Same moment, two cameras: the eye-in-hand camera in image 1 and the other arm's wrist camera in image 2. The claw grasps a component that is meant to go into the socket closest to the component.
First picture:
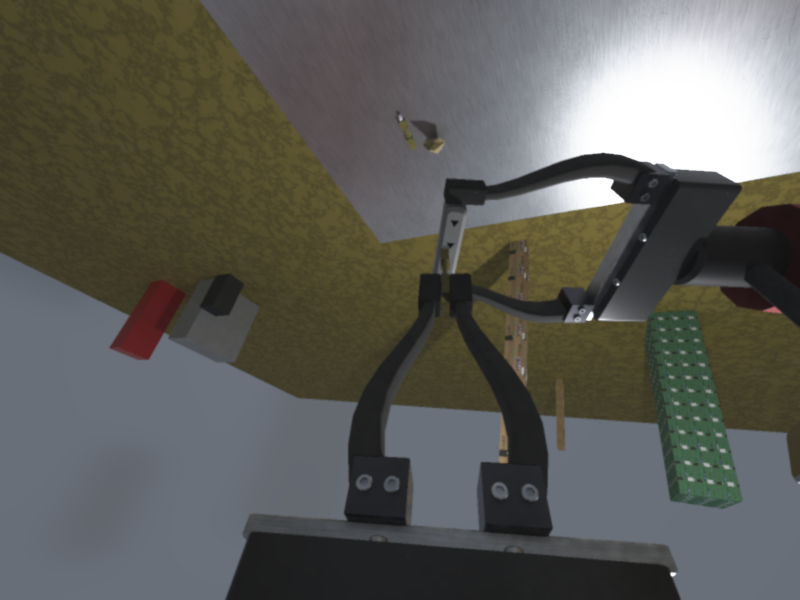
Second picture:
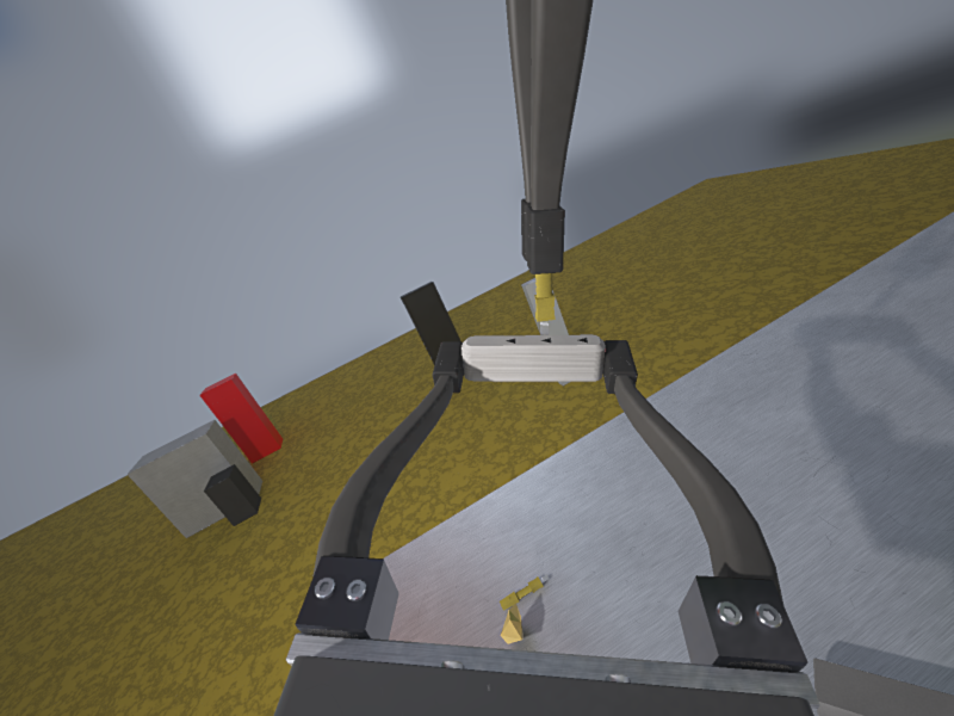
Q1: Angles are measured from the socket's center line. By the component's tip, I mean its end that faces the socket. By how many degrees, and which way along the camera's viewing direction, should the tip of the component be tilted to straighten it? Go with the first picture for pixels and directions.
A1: 2.2° away from the camera

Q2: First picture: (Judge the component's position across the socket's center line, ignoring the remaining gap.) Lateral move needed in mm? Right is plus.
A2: 3.3 mm

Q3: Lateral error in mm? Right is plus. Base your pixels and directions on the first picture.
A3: -3.3 mm

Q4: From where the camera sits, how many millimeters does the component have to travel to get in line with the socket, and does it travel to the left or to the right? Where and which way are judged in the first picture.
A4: 3.3 mm, to the right
